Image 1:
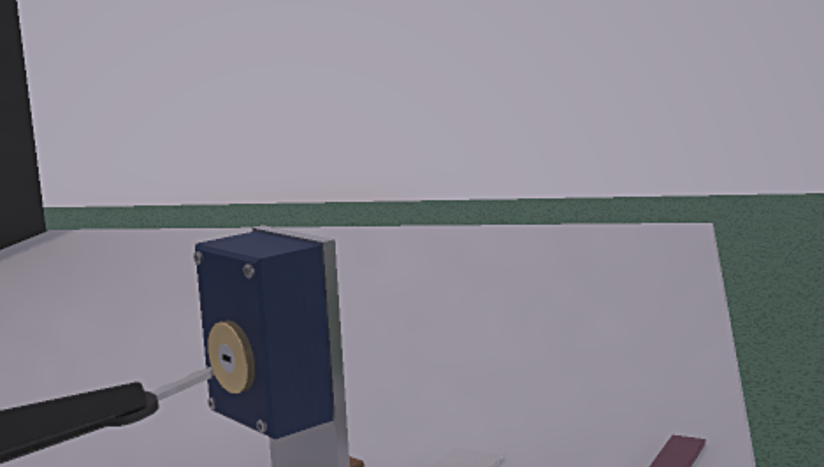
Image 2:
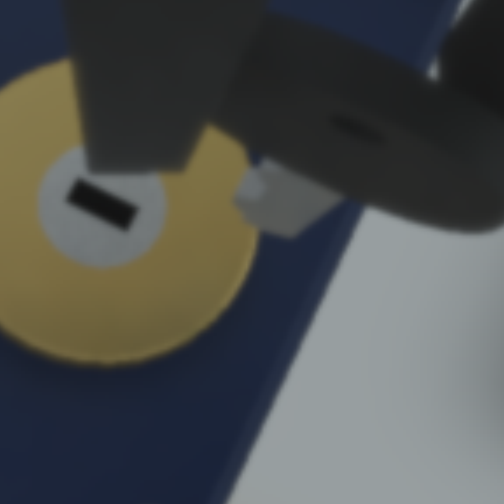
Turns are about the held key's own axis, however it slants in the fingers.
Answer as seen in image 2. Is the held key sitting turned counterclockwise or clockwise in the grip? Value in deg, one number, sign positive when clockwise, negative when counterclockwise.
28
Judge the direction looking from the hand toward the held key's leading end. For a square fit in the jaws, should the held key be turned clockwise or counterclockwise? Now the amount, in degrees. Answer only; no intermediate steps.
Counterclockwise, 28°
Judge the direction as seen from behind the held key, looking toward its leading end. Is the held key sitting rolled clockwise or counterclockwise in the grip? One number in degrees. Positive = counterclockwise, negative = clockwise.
-28
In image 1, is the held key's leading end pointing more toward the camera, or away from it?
Away
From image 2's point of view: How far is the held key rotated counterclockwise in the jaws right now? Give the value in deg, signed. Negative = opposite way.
-28
